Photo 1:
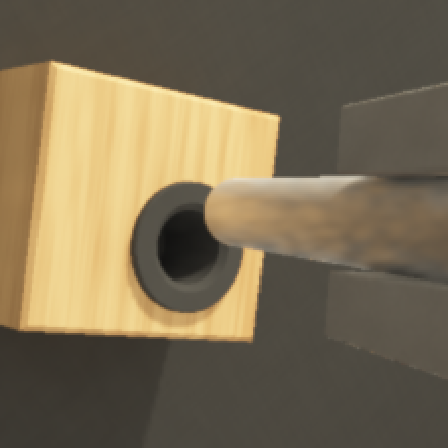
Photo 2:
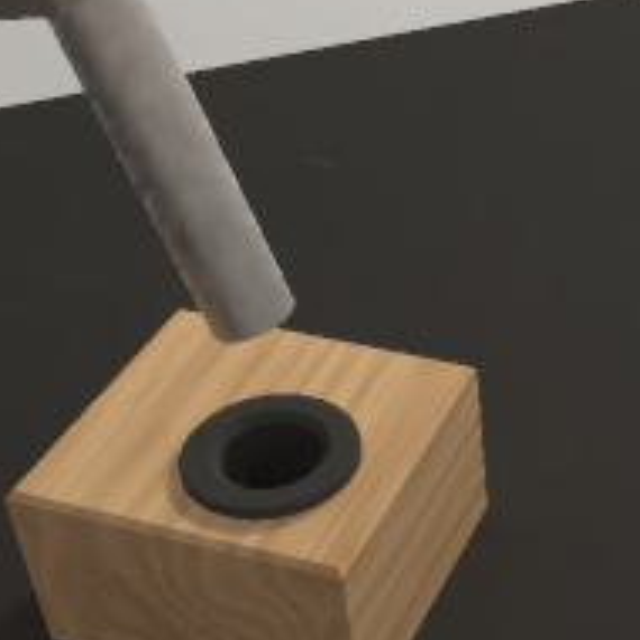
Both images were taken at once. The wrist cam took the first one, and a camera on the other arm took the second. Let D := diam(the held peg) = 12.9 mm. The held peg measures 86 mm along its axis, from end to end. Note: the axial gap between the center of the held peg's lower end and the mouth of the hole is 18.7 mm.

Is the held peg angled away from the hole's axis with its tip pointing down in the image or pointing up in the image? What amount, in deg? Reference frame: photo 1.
Up, 1°
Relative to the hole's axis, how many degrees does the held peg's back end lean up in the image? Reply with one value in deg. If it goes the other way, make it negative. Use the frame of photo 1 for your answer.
-1
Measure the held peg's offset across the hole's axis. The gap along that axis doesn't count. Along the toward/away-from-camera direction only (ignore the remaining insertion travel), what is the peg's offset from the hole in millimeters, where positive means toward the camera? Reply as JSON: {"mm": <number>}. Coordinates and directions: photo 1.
{"mm": 3.5}
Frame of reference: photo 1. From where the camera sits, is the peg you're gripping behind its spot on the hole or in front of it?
In front
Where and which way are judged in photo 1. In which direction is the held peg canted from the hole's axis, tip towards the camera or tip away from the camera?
Away
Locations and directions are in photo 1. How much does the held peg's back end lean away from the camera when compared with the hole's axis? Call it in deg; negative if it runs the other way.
-16
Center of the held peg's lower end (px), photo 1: (236, 212)
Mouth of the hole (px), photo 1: (192, 247)
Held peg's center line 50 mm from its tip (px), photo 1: (361, 222)
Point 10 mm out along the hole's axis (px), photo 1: (221, 250)
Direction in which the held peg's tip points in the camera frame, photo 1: [-0.39, -0.10, 0.92]
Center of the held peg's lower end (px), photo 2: (253, 317)
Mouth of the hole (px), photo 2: (270, 448)
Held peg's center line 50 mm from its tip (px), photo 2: (99, 12)
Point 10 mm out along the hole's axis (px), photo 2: (260, 397)
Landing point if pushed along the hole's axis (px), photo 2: (271, 413)
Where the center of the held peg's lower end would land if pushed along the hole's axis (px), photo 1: (181, 208)
